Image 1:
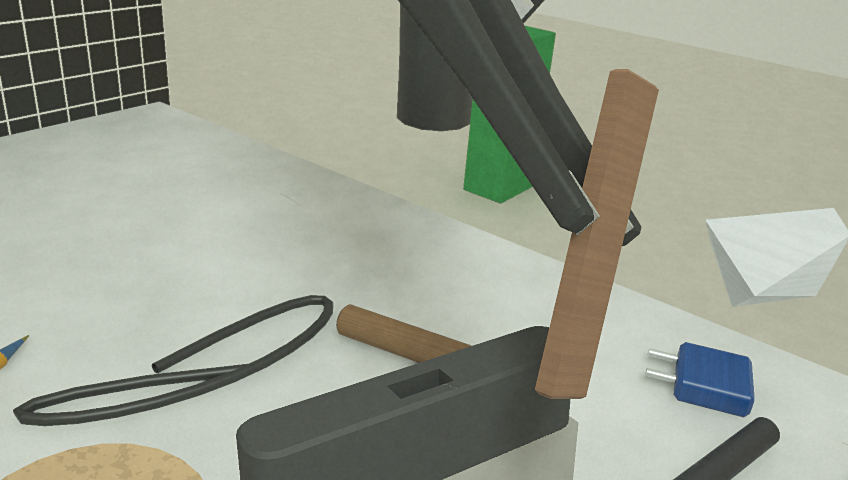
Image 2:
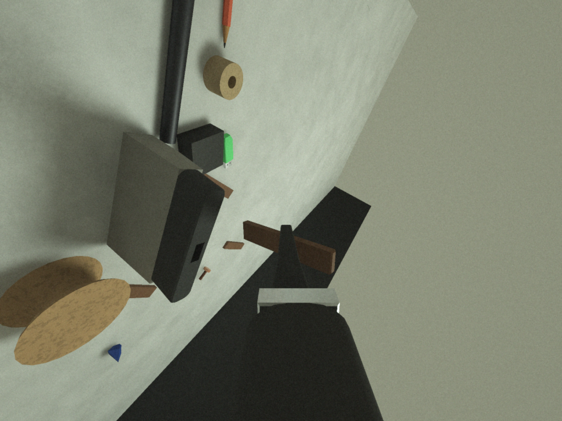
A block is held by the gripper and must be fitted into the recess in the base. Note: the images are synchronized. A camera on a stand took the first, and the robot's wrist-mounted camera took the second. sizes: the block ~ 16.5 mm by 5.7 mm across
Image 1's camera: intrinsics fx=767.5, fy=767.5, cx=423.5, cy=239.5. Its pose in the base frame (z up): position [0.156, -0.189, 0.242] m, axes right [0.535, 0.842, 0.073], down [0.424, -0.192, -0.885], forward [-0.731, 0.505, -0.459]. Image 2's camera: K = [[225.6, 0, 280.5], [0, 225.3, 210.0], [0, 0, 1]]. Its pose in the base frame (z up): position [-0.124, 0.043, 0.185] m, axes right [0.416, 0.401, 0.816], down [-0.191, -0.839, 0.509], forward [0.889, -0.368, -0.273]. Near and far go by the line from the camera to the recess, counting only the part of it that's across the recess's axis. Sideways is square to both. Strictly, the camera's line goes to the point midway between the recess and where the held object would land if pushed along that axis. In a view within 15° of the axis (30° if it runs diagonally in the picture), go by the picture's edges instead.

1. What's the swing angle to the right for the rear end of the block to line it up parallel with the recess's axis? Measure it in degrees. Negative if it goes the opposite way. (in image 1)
-11

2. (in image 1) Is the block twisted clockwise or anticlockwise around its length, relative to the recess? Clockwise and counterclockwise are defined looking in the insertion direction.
anticlockwise

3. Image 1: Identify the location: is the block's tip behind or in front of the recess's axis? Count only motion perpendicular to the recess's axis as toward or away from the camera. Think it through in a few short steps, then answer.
Image 1: leading end at (560, 396), recess at (420, 383)
Image 2: leading end at (245, 229), recess at (197, 252)
Let g be the gap along the axis, d the offset away from image 1's camera, and s the offset to the right in image 1
s ≈ 40.0 mm
In image 1 it looks -3.4 mm out along the axis: 0.85 g + 0.53 d - 0.05 s = -3.4
In image 2 it looks 14.1 mm out along the axis: 0.86 g - 0.51 d - 0.07 s = 14.1
Solving: g = 9.3 mm, d = -17.5 mm
Answer: in front

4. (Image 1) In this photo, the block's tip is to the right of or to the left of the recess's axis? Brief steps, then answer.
Leading end at (560, 396), recess at (420, 383)
Gap along the axis ≈ 9.5 mm
Pushed straight in, it lands at (557, 425)
Its miss has a component of 138.6 px to the right
Scale that way ≈ 3.46 px/mm
Offset = 138.6 / 3.46 = 40.1 mm
Answer: right

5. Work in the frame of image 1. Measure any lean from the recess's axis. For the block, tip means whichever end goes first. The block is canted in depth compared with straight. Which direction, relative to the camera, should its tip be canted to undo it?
Away from the camera

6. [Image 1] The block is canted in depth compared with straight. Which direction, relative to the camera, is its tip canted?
Toward the camera
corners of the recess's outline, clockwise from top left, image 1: (386, 385), (439, 368), (454, 380), (400, 398)
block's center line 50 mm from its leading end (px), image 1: (602, 217)
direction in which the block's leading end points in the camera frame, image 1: [-0.23, 0.97, 0.02]
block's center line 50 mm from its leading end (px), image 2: (287, 245)
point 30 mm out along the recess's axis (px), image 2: (221, 276)
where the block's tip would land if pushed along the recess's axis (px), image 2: (237, 223)
